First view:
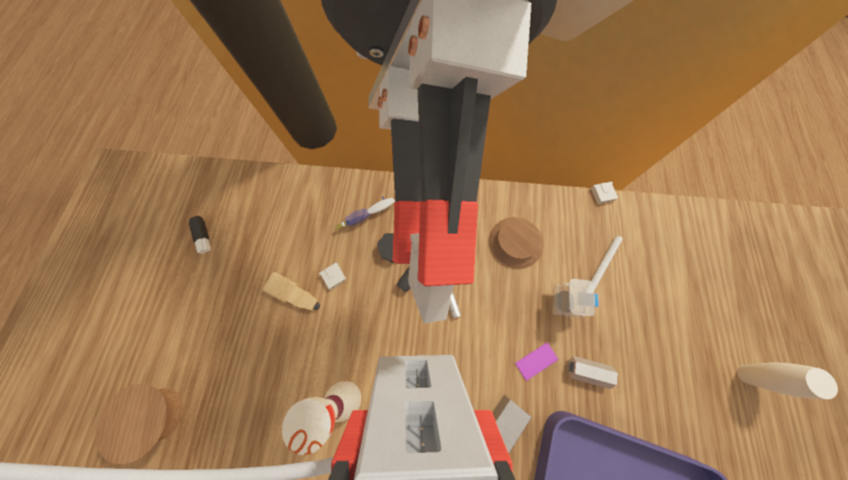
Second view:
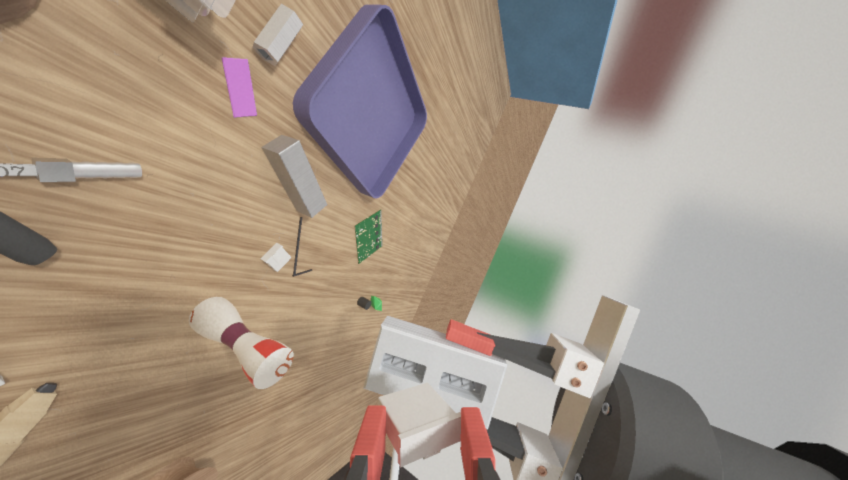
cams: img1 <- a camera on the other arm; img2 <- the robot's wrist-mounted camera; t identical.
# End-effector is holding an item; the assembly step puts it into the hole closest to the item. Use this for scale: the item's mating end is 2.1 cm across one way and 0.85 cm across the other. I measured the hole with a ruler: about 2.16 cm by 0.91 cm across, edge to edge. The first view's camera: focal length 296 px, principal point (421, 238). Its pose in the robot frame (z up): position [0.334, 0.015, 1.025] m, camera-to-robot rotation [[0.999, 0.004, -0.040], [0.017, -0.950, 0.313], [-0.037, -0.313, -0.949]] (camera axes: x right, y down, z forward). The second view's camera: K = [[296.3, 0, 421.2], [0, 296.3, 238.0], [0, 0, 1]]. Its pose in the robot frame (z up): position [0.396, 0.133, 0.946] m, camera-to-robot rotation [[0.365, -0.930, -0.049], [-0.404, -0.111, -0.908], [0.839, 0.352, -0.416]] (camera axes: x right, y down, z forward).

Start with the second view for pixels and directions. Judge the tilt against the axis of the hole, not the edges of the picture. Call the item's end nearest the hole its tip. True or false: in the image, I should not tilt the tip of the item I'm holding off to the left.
True

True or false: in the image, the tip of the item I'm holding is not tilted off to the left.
False

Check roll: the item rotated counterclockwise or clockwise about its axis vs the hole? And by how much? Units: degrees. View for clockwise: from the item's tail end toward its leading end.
Counterclockwise, 15.4°

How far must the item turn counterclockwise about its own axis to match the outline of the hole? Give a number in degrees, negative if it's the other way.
-15.4

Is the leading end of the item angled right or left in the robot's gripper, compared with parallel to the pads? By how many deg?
Left, 29.3°

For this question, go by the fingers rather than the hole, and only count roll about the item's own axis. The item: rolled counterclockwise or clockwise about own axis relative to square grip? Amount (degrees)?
Clockwise, 1.3°

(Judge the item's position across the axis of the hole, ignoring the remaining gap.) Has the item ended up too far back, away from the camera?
No

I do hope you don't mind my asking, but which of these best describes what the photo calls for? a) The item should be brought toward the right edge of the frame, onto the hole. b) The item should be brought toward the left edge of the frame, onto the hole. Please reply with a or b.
b
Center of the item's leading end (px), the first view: (426, 299)
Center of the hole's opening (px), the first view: (417, 372)
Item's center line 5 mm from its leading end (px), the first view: (427, 289)
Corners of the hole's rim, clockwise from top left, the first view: (405, 360), (427, 359), (431, 387), (405, 388)
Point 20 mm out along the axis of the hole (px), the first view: (417, 321)
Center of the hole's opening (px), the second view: (402, 368)
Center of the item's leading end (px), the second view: (403, 399)
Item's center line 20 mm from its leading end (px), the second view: (430, 436)
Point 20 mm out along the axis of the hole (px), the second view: (396, 390)
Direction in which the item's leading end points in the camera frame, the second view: [-0.48, -0.11, 0.87]
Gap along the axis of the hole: 29.3 mm
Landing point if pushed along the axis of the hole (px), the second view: (412, 364)
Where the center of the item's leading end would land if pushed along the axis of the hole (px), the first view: (425, 377)

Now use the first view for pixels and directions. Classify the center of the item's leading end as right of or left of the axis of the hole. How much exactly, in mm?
Right, 3.2 mm

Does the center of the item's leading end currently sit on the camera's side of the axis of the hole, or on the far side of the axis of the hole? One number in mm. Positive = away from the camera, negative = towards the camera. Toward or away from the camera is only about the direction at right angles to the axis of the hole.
-3.7

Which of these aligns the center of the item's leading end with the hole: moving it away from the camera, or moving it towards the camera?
Away
